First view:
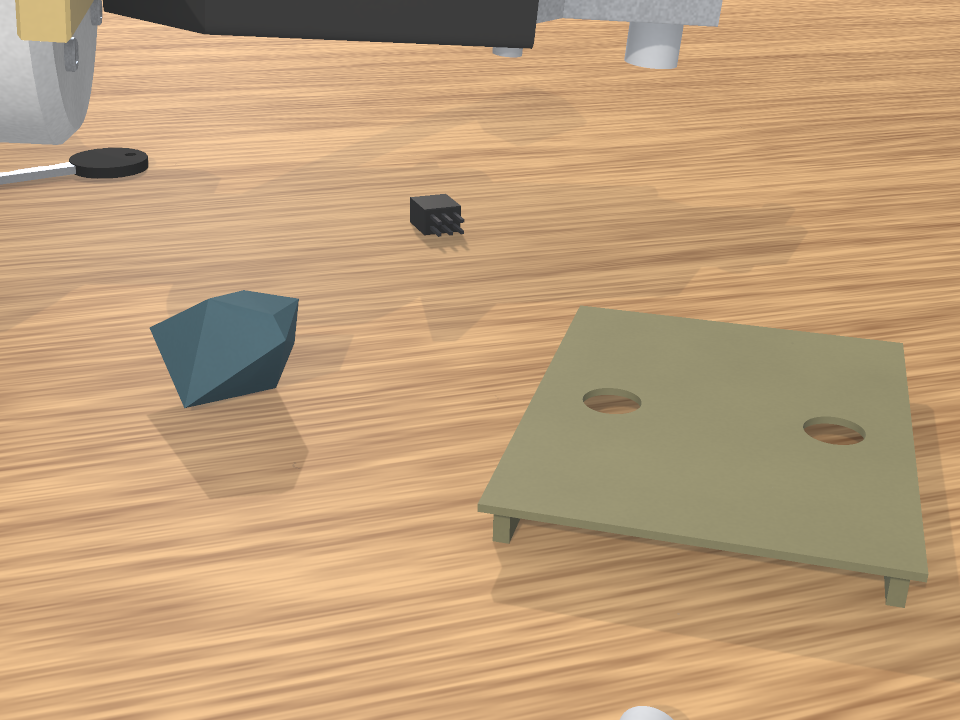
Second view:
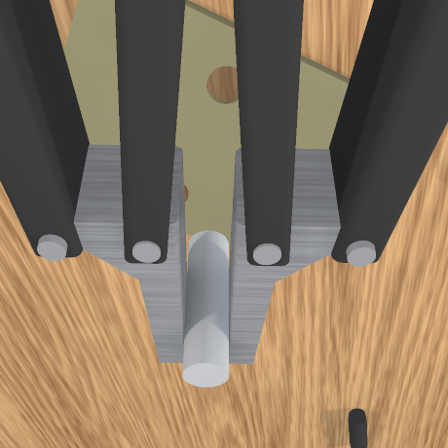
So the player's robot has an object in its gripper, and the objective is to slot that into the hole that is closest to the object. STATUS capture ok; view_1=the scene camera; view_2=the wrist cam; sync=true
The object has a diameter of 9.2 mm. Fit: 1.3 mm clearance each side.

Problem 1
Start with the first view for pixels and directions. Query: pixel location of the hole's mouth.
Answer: [612, 400]

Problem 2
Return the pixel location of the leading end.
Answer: [650, 62]

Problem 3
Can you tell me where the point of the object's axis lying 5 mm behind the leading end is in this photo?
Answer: [655, 33]

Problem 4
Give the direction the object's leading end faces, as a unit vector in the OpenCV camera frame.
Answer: [-0.10, 0.90, 0.43]

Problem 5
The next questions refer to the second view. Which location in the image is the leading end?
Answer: [208, 244]

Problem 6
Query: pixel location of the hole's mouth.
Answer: [226, 85]

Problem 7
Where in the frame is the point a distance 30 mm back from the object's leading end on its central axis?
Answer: [206, 354]

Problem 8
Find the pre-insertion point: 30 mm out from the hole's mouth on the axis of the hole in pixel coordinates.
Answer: [229, 144]

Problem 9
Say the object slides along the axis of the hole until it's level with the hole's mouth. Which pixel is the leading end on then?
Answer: [205, 87]

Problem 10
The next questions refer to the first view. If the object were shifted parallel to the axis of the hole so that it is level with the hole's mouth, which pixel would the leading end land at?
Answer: [623, 414]

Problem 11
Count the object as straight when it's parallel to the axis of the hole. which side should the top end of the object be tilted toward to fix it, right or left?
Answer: left

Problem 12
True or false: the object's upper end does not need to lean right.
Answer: true

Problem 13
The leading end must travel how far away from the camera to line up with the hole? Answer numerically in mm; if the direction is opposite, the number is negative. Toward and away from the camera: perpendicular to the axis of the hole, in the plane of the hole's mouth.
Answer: 6

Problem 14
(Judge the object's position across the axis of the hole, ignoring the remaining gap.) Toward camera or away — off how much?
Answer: 6 mm toward the camera.
